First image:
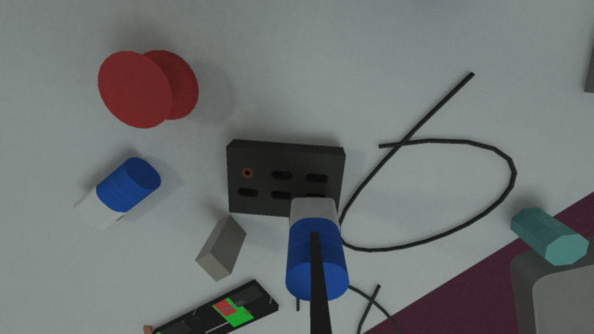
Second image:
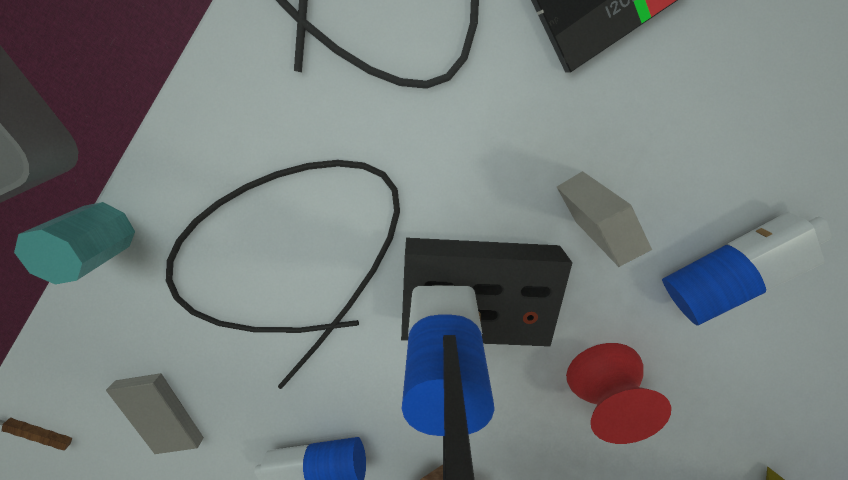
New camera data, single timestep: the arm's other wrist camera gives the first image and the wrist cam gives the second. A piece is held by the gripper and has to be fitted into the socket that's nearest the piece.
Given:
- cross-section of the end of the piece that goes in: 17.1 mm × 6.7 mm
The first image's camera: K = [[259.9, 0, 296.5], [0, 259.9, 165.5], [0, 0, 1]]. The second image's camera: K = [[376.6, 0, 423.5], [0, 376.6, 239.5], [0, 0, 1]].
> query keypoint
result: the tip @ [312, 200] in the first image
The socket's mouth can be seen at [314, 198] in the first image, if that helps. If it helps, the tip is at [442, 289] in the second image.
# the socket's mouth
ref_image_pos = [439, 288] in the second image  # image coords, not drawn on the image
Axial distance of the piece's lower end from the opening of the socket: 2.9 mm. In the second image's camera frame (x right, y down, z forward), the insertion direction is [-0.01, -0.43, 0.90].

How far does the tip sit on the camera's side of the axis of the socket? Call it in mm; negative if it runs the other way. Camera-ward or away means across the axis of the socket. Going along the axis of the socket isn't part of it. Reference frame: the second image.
+0.4
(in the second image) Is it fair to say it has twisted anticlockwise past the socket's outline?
Yes
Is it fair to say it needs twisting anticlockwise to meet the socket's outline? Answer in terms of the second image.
No
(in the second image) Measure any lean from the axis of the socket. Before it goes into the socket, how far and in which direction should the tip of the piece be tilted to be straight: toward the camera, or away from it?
2° toward the camera
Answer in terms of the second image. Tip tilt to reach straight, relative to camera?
2° toward the camera.
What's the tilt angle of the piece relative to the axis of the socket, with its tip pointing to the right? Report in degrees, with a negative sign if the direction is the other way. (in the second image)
+2
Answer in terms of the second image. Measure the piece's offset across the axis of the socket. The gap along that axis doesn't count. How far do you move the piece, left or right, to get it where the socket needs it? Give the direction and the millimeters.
2.1 mm left
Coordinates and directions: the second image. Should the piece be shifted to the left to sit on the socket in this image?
Yes
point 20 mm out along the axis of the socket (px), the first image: [315, 210]
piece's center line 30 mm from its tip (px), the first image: [313, 221]
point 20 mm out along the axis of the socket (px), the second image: [440, 308]
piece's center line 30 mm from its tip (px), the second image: [444, 320]
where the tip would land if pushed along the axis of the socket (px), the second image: [442, 287]
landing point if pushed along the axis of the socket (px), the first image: [312, 198]
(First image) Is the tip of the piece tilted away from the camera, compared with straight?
No
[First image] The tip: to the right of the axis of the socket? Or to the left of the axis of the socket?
left
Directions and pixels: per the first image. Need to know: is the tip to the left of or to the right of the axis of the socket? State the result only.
left
